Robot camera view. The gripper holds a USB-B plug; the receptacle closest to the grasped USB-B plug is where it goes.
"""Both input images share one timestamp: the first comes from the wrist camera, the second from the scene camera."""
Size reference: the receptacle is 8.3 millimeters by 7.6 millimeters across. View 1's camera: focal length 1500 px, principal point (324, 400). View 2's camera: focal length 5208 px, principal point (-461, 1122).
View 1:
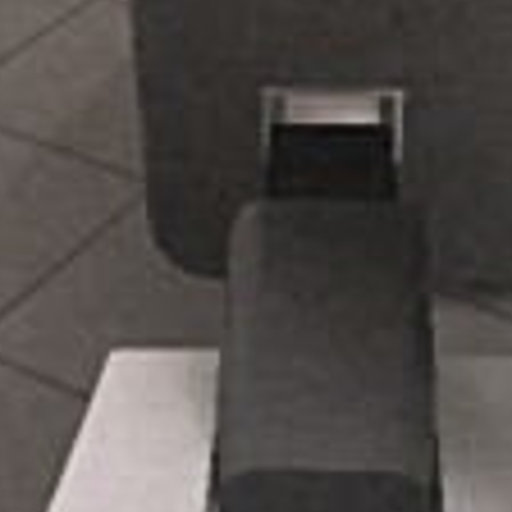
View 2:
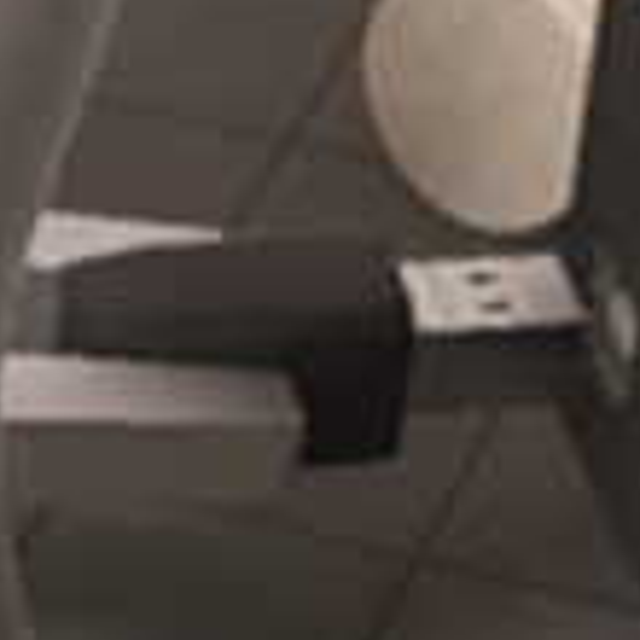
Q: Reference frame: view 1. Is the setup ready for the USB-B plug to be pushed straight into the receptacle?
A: Yes. It's lined up and straight, so push it straight in.
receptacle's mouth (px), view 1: (331, 144)
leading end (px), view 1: (331, 168)
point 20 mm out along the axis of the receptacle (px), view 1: (327, 337)
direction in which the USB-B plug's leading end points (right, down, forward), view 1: [0.02, -0.68, 0.73]
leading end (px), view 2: (567, 335)
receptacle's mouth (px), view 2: (611, 333)
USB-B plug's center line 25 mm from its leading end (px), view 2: (195, 357)
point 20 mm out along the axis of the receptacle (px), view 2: (315, 351)
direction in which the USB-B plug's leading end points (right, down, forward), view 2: [0.99, -0.07, 0.08]
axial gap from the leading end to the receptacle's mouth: 3.0 mm
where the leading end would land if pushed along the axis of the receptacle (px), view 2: (612, 332)
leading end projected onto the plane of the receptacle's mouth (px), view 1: (332, 143)
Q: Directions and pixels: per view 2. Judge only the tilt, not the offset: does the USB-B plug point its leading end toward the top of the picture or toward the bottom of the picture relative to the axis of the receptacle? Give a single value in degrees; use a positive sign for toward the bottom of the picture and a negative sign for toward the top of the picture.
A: 0.0
